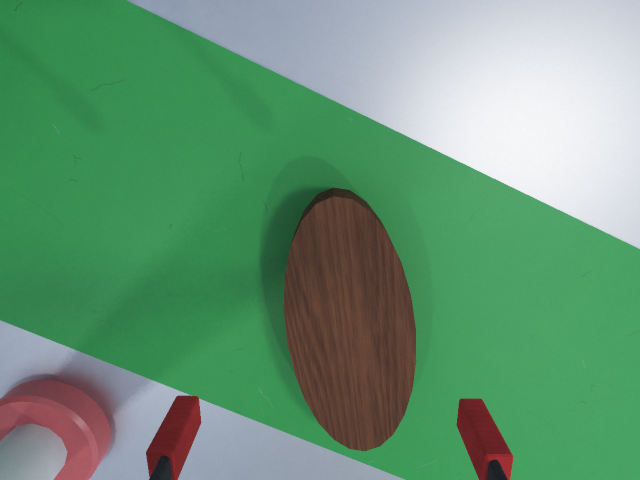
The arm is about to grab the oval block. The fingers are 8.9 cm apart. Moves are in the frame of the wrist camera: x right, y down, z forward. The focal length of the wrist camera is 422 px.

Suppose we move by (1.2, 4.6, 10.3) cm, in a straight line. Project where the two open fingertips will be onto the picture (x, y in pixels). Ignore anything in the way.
(270, 417) and (421, 419)

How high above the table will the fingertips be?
6.2 cm

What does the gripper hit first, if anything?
Nothing

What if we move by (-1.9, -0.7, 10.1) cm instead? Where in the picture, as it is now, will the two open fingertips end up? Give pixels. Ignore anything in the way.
(217, 328) and (368, 329)

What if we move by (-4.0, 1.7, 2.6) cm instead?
(122, 424) and (338, 427)

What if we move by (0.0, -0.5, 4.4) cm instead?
(227, 358) and (425, 360)

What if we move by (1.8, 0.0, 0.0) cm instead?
(250, 409) and (508, 412)
